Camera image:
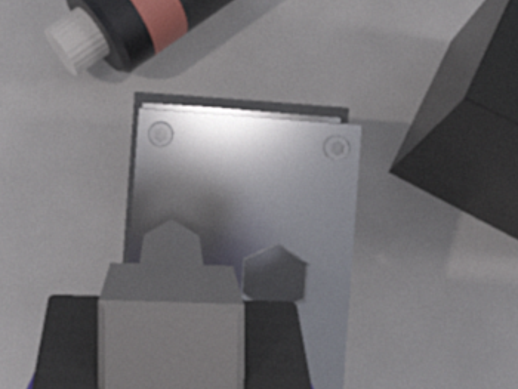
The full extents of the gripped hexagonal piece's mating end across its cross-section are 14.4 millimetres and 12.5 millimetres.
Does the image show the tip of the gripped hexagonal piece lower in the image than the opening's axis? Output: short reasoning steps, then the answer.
Tip at (171, 251), opening at (275, 280)
Gap along the axis ≈ 5.5 mm
Pushed straight in, it lands at (171, 245)
Its miss has a component of 33.0 px toward the top of the picture
Scale that way ≈ 4.28 px/mm
Offset = 33.0 / 4.28 = 7.7 mm
Final answer: no
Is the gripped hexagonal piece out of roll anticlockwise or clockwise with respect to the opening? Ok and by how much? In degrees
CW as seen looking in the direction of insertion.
4° anticlockwise
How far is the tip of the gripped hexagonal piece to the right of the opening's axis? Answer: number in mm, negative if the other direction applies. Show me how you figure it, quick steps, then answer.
Tip at (171, 251), opening at (275, 280)
Gap along the axis ≈ 5.5 mm
Pushed straight in, it lands at (171, 245)
Its miss has a component of 103.8 px to the left
Scale that way ≈ 4.31 px/mm
Offset = 103.8 / 4.31 = 24.1 mm
Final answer: -24.1
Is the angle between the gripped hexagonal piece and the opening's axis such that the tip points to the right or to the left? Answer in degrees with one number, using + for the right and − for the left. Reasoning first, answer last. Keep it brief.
Tip at (171, 251)
50 mm back along its center line: (170, 322)
If it were straight, that would be at (170, 322)
The difference has a component of 0.0 px to the left
At about 6.02 px/mm, that's 0.0 / 6.02 = 0.0 mm
Its back end leans asin(0.0 / 50) = 0° that way
Final answer: 0
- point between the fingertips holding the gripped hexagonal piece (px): (170, 331)
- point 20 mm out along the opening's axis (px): (287, 307)
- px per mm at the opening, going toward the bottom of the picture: 4.3
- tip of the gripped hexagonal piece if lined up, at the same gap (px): (278, 287)
